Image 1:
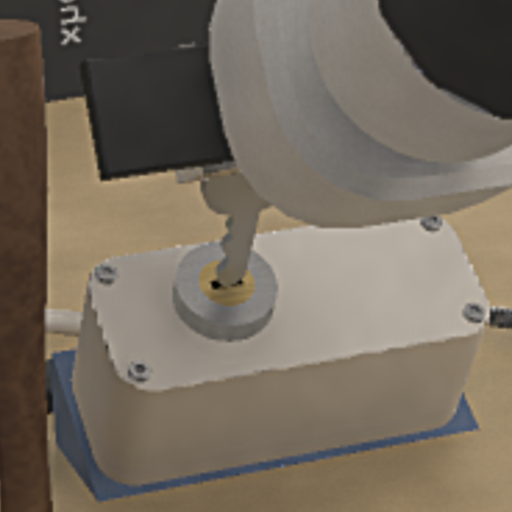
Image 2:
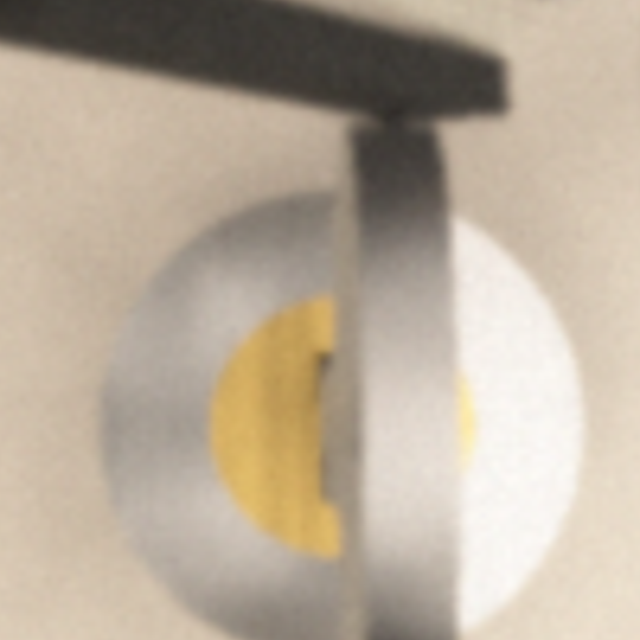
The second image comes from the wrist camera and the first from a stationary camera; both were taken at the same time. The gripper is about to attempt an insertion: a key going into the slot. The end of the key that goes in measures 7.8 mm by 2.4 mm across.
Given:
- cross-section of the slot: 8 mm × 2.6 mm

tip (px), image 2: (344, 426)
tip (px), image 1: (226, 282)
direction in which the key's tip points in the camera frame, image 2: [-0.24, 0.00, 0.97]
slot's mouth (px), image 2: (344, 426)
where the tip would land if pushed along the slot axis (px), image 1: (226, 282)
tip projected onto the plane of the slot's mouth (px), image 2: (344, 426)
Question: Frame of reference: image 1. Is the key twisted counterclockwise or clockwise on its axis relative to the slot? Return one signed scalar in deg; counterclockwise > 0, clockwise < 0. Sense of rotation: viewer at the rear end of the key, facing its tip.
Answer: 0
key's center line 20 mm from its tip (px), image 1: (238, 229)
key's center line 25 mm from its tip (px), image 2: (371, 424)
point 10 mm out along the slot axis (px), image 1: (232, 256)
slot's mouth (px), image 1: (226, 282)
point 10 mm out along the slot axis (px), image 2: (352, 426)
